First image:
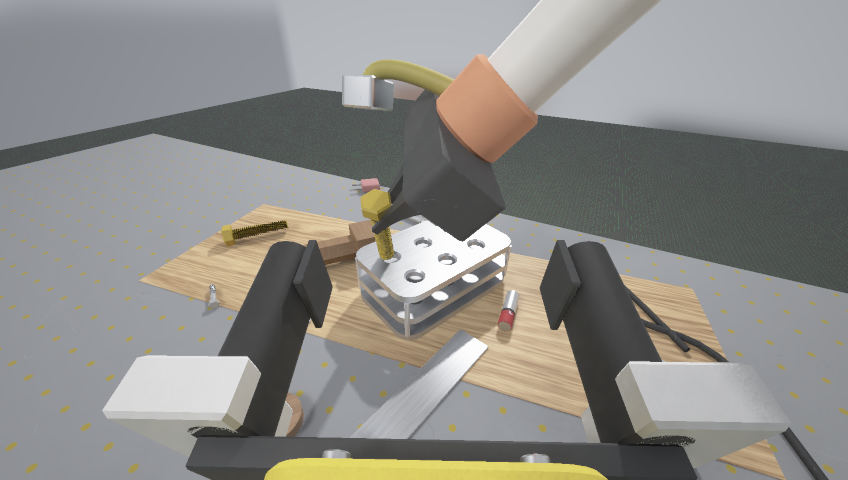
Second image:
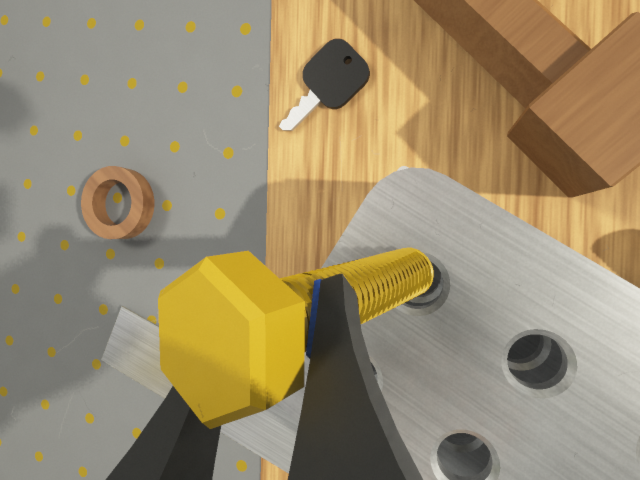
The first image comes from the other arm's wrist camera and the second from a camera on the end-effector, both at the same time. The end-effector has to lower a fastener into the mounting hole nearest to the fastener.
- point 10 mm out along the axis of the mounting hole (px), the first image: (390, 248)
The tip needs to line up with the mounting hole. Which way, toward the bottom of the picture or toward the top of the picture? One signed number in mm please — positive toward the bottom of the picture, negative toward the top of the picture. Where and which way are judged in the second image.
+4
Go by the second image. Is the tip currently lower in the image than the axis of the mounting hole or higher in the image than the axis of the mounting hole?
higher
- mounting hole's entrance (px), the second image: (416, 283)
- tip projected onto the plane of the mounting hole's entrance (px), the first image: (386, 257)
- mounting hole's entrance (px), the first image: (391, 256)
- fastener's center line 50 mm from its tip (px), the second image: (319, 304)
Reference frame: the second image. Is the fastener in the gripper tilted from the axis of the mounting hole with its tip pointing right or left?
right
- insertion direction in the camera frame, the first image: [-0.01, 0.83, 0.55]
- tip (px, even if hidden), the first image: (386, 254)
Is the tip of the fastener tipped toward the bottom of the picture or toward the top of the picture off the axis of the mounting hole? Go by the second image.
up
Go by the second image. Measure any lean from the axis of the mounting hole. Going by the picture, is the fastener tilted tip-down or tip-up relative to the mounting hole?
tip-up
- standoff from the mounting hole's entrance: 4 mm
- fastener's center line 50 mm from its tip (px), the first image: (380, 224)
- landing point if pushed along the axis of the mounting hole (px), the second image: (411, 271)
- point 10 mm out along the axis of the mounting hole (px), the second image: (415, 287)
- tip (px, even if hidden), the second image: (410, 272)
